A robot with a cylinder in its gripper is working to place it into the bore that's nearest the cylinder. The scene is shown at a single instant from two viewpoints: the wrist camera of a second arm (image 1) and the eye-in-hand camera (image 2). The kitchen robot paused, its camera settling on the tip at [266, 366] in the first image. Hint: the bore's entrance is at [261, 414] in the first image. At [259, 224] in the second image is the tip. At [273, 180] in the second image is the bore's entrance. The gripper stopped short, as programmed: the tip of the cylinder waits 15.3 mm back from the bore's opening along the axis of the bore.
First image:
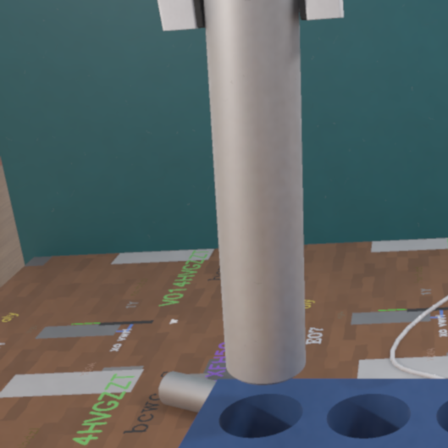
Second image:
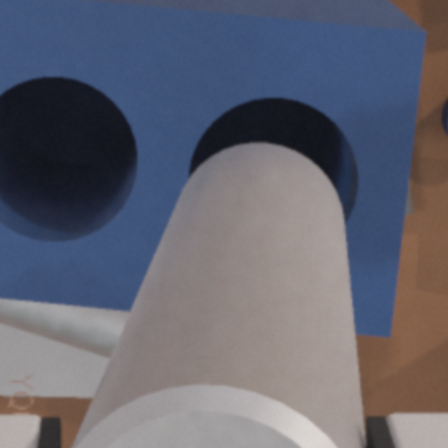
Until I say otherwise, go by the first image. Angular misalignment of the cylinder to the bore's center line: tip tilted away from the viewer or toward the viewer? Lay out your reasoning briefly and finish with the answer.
Tip at [266, 366]
50 mm back along its center line: [260, 217]
If it were straight, that would be at [247, 215]
The difference has a component of 2.9 px toward the viewer
At about 1.05 px/mm, that's 2.9 / 1.05 = 2.8 mm
Its back end leans asin(2.8 / 50) = 3° that way, so its tip points away from the viewer
Answer: Away
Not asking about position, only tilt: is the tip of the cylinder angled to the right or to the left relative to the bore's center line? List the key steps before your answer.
Tip at [266, 366]
50 mm back along its center line: [260, 217]
If it were straight, that would be at [247, 215]
The difference has a component of 12.2 px to the right
At about 3.49 px/mm, that's 12.2 / 3.49 = 3.5 mm
Its back end leans asin(3.5 / 50) = 4° that way, so its tip points to the left
Answer: Left
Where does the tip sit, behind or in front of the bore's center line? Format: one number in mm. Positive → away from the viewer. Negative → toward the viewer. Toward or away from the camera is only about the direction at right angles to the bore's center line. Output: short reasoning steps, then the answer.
The first image: tip at [266, 366], bore at [261, 414]
The second image: tip at [259, 224], bore at [273, 180]
Let g be the gap along the axis, d the offset away from the first image's camera, and s the offset to the right in the first image
s ≈ 3.4 mm
In the first image it looks 14.4 mm out along the axis: 0.86 g + 0.51 d = 14.4
In the second image it looks 5.6 mm out along the axis: 0.22 g + 0.97 d - 0.06 s = 5.6
Solving: g = 15.2 mm, d = 2.5 mm
Answer: 2.5
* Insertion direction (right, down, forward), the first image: [0.05, 0.93, 0.36]
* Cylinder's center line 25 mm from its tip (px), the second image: [253, 262]
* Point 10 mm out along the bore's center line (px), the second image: [276, 195]
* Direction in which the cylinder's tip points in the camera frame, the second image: [0.13, -0.09, 0.99]
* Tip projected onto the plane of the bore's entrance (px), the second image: [254, 200]
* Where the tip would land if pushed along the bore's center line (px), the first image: [271, 409]
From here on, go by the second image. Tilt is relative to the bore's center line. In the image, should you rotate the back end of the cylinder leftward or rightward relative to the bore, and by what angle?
Rightward, 5°
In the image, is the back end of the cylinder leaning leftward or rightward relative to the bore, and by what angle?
Leftward, 5°
